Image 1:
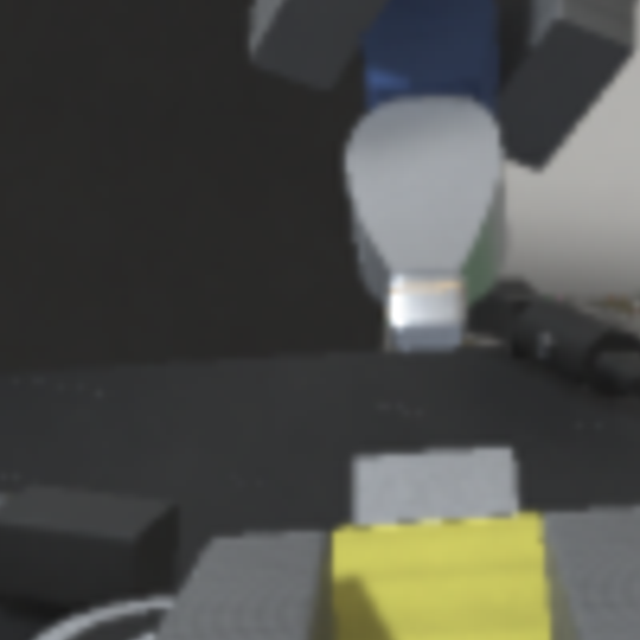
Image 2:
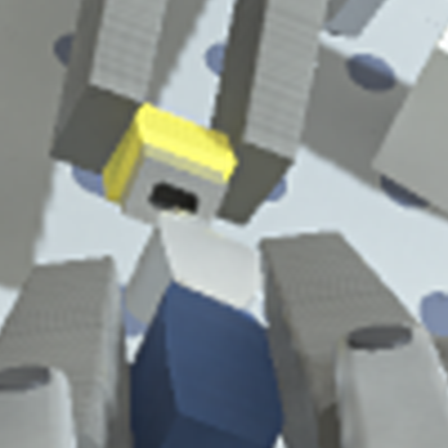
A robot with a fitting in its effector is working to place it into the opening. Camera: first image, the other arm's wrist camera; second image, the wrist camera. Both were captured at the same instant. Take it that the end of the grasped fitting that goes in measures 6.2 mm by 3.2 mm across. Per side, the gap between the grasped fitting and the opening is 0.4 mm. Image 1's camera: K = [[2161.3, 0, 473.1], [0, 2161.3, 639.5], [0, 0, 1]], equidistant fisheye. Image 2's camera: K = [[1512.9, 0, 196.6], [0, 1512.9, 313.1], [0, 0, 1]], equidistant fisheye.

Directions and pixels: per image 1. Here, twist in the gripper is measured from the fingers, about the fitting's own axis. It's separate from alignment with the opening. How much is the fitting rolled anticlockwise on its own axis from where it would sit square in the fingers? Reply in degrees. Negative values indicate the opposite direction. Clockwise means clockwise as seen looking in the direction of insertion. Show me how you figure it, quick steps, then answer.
Across its tip, its midline runs from (394, 338) to (461, 334)
Square in the fingers, that would run from (397, 325) to (458, 347)
So it's rolled about 31° clockwise
=> -31
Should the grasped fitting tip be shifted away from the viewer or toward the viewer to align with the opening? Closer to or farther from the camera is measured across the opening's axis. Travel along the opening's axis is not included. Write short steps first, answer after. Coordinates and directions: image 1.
Image 1: tip at (428, 336), opening at (436, 492)
Image 2: tip at (189, 224), opening at (174, 200)
Let g be the gap along the axis, d the offset away from image 1's camera, and s the offset to the right in image 1
s ≈ 0.0 mm
In image 1 it looks 12.7 mm out along the axis: 0.74 g - 0.68 d = 12.7
In image 2 it looks 3.4 mm out along the axis: 0.33 g + 0.79 d - 0.51 s = 3.4
Solving: g = 15.3 mm, d = -2.1 mm
=> away
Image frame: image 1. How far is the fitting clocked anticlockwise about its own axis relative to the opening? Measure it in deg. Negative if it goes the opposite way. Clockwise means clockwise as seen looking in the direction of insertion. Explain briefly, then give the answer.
Across its tip, its midline runs from (394, 338) to (461, 334)
Matched to the opening, that would run from (394, 337) to (461, 334)
So it's rolled about 1° clockwise
=> -1
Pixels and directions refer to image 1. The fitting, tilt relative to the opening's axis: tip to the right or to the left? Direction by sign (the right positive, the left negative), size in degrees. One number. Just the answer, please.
-2
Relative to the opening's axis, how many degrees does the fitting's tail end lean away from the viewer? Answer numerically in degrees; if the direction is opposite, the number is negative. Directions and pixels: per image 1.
2
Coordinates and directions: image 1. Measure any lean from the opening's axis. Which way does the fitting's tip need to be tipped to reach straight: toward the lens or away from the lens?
Away from the lens, by 2°.
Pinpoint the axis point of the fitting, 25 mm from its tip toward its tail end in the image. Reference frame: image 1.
(428, 153)
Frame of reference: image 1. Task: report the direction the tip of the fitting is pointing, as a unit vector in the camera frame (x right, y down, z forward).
[0.01, 0.76, -0.65]
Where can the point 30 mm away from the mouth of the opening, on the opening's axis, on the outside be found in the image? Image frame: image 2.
(191, 282)
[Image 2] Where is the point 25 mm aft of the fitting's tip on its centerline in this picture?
(196, 304)
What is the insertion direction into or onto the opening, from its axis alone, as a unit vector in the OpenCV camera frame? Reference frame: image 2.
[-0.08, -0.39, 0.92]
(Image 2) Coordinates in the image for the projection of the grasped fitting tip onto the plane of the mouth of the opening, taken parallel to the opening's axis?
(180, 186)
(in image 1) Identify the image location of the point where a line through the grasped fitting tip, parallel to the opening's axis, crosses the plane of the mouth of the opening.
(435, 473)
